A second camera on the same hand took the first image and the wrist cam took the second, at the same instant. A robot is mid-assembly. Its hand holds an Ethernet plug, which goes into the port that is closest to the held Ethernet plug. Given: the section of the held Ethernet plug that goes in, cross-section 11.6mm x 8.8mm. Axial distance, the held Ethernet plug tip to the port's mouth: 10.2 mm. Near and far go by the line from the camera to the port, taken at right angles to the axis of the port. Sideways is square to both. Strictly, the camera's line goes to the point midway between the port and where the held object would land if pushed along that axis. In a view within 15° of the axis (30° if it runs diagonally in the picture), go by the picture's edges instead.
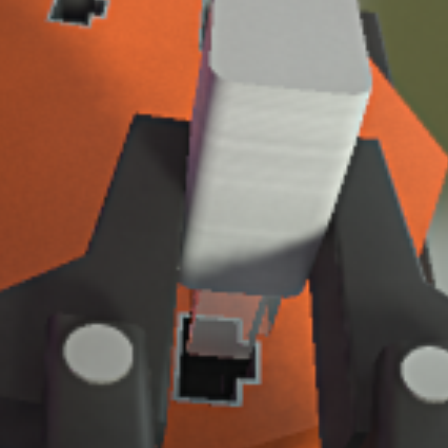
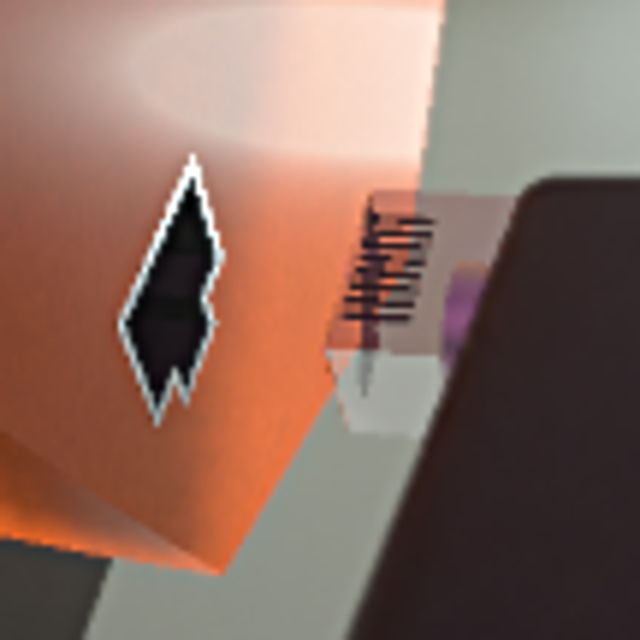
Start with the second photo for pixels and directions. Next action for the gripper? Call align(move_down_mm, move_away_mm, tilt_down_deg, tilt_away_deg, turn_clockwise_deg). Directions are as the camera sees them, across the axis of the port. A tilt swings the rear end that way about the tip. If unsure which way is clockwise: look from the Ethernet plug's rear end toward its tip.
align(0.0, 0.0, 0, 0, 0)
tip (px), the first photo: (219, 315)
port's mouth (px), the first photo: (208, 358)
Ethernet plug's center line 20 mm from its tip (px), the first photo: (247, 204)
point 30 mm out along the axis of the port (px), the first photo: (245, 205)
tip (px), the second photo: (356, 307)
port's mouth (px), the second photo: (173, 289)
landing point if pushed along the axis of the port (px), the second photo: (173, 289)
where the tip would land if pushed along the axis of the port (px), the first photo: (208, 358)
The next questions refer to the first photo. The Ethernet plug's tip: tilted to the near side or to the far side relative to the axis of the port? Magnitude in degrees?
0°
